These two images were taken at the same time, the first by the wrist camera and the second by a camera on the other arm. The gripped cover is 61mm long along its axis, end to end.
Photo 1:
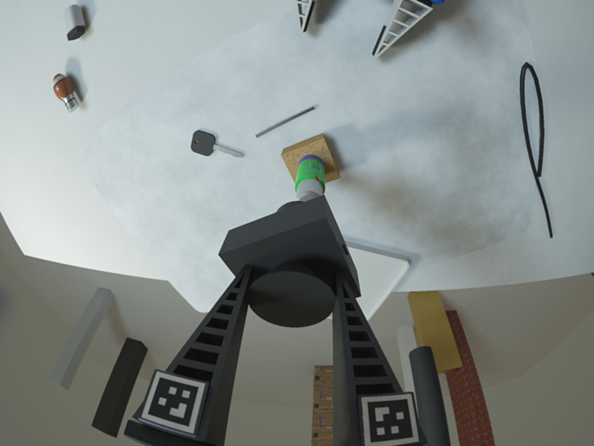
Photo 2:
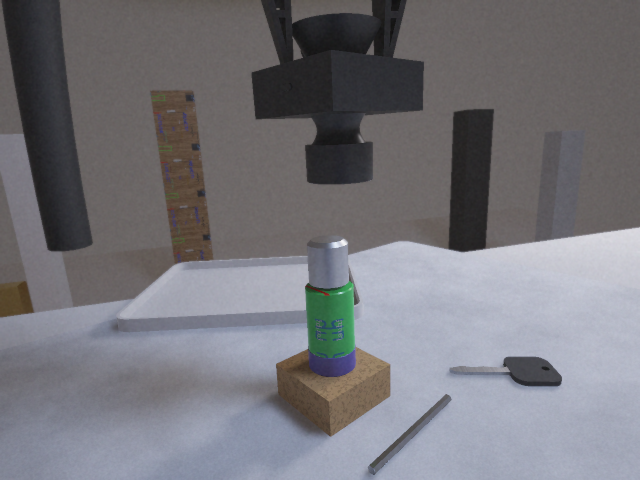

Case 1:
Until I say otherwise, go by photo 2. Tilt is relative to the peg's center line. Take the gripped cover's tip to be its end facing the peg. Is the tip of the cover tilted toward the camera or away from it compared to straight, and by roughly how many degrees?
Away from the camera, 2°
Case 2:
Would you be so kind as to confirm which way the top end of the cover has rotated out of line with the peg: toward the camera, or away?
Toward
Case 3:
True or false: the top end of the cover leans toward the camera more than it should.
True
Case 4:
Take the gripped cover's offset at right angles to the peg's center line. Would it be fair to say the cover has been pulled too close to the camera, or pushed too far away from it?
pulled
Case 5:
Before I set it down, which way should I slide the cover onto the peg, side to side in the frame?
Left
